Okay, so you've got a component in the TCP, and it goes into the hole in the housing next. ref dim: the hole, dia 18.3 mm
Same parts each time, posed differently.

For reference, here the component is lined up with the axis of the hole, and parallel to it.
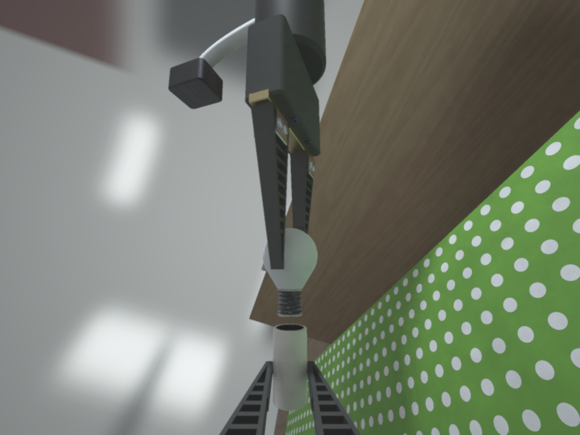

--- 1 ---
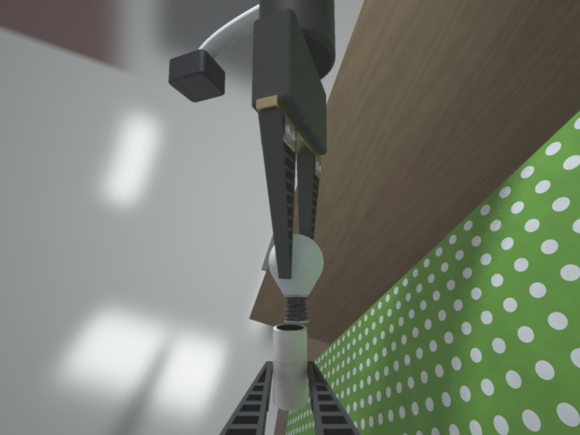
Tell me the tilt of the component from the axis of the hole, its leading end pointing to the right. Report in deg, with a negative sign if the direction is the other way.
0
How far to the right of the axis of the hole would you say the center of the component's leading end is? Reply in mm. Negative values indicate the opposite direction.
4
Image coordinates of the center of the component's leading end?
(296, 322)
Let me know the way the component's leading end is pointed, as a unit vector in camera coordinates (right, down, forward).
[0.00, 0.96, -0.29]

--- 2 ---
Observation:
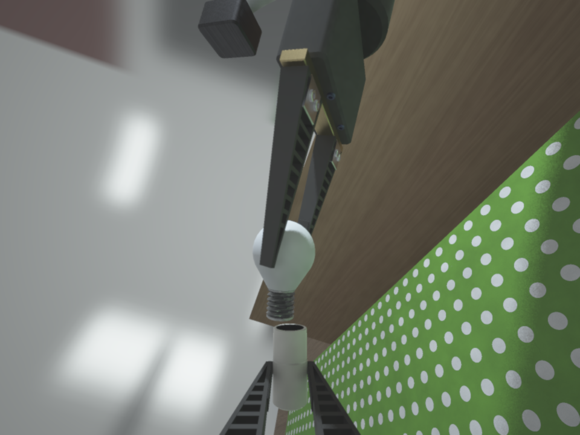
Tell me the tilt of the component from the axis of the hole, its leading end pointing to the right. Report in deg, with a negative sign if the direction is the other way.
-3
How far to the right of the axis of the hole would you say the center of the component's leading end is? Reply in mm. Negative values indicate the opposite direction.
-6
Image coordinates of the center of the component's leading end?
(279, 316)
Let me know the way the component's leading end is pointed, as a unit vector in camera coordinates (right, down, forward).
[-0.06, 0.99, -0.08]

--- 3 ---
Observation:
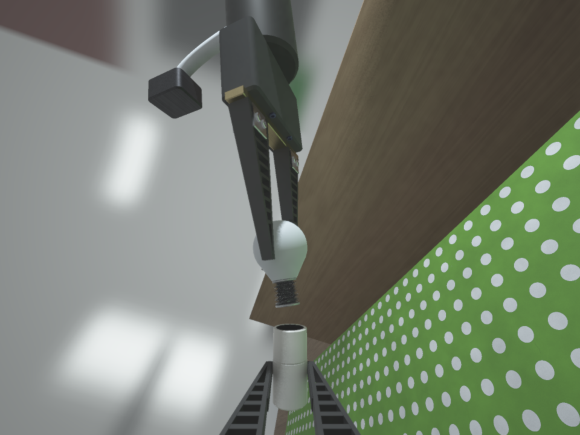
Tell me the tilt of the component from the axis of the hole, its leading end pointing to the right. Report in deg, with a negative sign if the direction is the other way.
8
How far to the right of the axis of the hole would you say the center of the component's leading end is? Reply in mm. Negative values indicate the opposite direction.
-1
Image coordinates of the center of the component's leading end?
(287, 305)
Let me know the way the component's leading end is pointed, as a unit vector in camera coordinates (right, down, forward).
[0.14, 0.95, -0.26]

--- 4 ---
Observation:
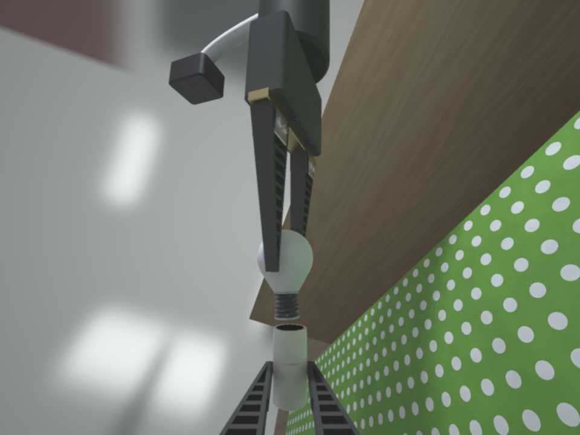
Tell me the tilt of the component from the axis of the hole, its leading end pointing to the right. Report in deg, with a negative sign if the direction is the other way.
2
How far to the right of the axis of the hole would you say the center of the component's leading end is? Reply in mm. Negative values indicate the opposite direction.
-2
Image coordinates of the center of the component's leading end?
(287, 318)
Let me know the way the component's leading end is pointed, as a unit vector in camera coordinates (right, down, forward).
[0.04, 0.98, -0.21]

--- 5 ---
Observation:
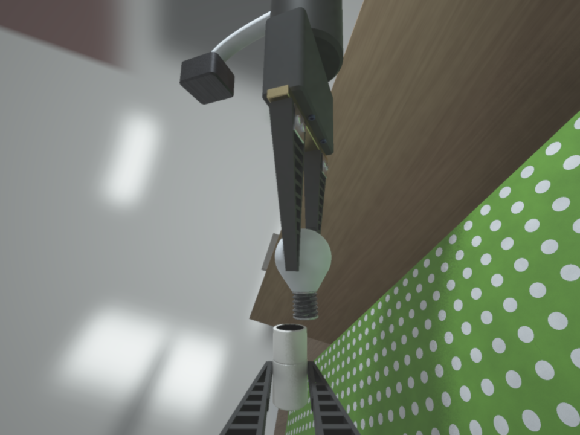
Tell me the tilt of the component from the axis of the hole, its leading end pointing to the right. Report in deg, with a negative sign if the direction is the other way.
2
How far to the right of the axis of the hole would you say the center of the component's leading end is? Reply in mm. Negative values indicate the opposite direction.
10
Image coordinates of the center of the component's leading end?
(305, 317)
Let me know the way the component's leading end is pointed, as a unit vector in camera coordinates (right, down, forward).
[0.04, 0.98, -0.18]

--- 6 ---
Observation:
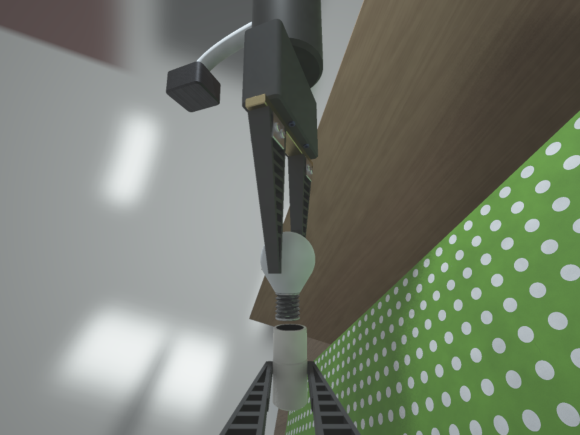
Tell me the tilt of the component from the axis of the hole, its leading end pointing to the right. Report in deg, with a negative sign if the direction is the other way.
0
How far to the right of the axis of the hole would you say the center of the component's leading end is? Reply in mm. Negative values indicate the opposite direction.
-2
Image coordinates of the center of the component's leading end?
(287, 318)
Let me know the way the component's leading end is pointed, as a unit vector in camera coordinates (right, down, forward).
[0.00, 0.98, -0.20]

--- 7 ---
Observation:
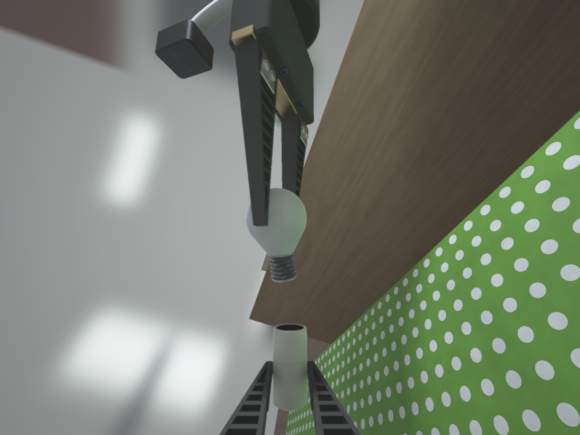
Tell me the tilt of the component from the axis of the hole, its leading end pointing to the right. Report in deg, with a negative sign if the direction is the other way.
7
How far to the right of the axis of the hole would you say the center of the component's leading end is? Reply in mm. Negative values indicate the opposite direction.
-4
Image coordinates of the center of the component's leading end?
(284, 278)
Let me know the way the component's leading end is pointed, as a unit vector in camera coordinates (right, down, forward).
[0.12, 0.99, 0.09]
